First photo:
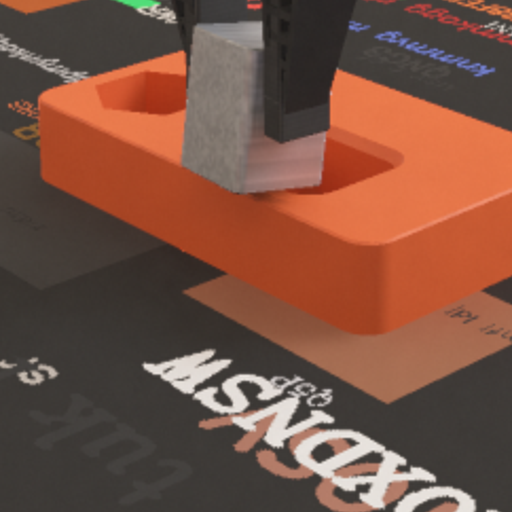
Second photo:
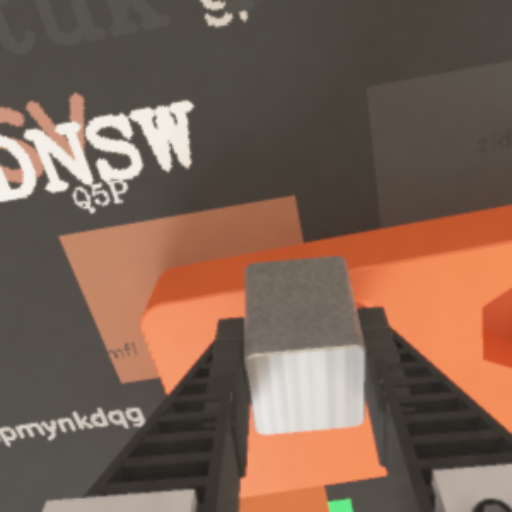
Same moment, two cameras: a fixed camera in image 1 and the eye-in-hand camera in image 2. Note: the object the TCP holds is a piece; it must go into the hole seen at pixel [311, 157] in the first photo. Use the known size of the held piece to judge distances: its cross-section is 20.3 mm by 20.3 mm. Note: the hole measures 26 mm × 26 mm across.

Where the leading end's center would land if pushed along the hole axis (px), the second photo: [298, 295]
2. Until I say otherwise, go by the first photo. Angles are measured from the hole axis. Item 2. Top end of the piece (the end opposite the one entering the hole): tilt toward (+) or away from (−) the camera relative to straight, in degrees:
-7°
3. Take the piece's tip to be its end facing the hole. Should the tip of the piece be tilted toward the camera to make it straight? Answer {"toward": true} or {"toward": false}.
{"toward": false}
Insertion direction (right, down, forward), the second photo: [-0.03, -0.55, 0.83]
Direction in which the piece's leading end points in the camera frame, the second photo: [-0.08, -0.67, 0.74]
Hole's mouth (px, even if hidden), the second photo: [320, 361]
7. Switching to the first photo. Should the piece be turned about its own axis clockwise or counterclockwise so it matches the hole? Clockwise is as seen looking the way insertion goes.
Counterclockwise
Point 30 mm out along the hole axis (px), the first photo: [312, 12]
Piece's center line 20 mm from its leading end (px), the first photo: [260, 72]
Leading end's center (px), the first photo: [250, 175]
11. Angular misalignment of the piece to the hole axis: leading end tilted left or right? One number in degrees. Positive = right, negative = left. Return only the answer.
-6
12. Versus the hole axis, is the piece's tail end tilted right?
Yes
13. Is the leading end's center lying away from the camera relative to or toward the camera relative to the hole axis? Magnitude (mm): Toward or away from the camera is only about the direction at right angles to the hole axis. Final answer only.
Toward, 13.4 mm
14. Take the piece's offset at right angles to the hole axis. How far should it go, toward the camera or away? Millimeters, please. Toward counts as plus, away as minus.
-13.4 mm
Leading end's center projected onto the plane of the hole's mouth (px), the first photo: [250, 184]
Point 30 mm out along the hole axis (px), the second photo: [328, 453]
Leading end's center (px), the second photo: [298, 299]
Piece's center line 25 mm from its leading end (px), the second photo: [306, 384]
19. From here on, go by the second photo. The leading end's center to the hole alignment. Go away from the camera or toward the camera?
Away
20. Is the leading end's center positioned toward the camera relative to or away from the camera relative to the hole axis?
Toward
